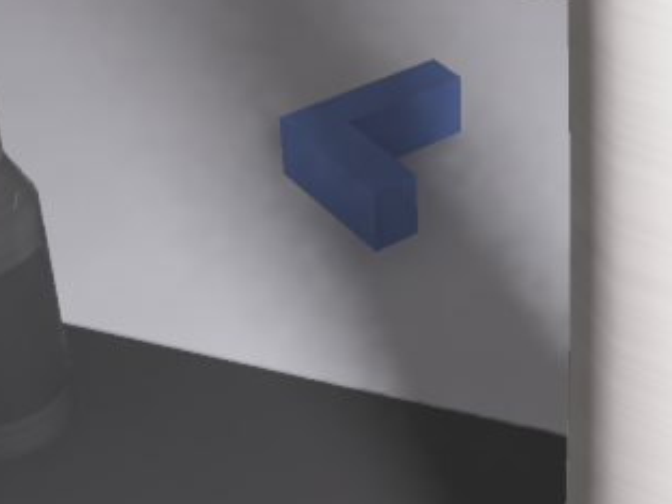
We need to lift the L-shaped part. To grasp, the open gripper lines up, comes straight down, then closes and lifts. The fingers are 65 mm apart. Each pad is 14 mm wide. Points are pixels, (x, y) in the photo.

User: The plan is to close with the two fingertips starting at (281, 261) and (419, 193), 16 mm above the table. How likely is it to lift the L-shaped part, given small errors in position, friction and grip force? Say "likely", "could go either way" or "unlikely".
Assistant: could go either way
